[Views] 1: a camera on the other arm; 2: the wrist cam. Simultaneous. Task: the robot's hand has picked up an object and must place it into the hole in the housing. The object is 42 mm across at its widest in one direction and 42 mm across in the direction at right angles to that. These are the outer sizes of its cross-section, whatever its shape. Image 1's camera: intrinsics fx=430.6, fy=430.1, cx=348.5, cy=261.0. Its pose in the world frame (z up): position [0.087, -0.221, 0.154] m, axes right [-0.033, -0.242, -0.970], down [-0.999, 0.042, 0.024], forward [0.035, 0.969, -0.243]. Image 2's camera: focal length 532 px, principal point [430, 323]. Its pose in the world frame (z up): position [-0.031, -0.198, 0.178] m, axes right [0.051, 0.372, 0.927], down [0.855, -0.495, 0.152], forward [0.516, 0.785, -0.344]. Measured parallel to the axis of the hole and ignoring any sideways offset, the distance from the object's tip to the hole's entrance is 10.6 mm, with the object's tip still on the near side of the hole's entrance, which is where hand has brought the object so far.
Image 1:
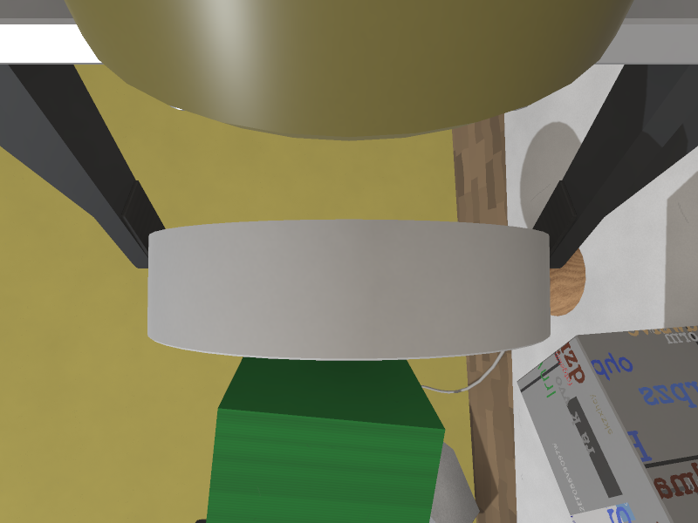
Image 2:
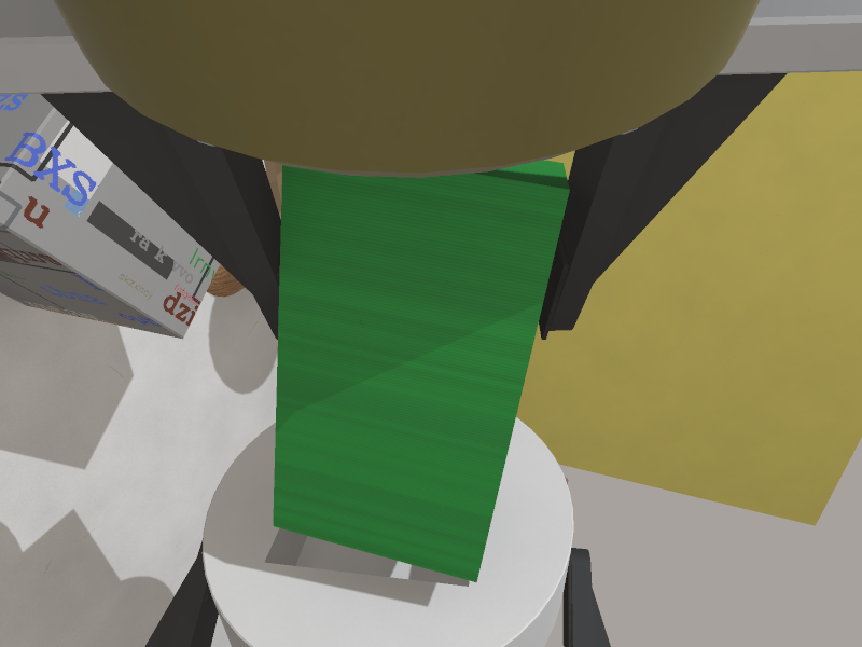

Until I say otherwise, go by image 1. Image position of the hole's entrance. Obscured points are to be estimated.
[353, 324]
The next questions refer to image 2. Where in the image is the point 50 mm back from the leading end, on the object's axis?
[428, 283]
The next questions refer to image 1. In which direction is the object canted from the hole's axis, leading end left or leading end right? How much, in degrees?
right, 8°
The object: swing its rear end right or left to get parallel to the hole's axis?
right
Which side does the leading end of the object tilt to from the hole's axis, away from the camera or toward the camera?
toward
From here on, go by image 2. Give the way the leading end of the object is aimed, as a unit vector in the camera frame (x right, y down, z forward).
[-0.14, 0.91, 0.39]
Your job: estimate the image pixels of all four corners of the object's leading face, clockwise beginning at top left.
[345, 417], [497, 454], [476, 582], [272, 526]
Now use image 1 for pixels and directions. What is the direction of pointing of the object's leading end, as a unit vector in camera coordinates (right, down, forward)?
[0.13, -0.98, -0.12]
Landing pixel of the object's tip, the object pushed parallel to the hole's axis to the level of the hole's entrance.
[331, 328]
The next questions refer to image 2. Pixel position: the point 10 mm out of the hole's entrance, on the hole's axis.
[383, 463]
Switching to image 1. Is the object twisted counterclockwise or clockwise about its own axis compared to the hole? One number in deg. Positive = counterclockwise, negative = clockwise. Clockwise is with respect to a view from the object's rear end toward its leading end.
-5
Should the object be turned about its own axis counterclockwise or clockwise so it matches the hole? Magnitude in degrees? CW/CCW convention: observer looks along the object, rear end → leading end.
counterclockwise, 5°
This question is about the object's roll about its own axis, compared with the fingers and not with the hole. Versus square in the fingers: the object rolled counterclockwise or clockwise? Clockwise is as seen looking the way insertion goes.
clockwise
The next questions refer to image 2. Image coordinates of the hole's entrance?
[385, 492]
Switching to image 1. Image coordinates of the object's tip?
[331, 373]
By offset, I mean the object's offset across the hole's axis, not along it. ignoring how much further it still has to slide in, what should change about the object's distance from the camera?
make it farther
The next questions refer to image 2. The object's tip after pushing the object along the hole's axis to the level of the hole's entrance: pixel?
[401, 516]
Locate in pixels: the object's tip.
[399, 485]
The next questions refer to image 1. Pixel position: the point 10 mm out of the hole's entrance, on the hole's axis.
[353, 365]
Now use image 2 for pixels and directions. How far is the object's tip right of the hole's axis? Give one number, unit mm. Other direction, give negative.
3
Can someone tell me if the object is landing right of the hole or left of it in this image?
It's landing right of it.
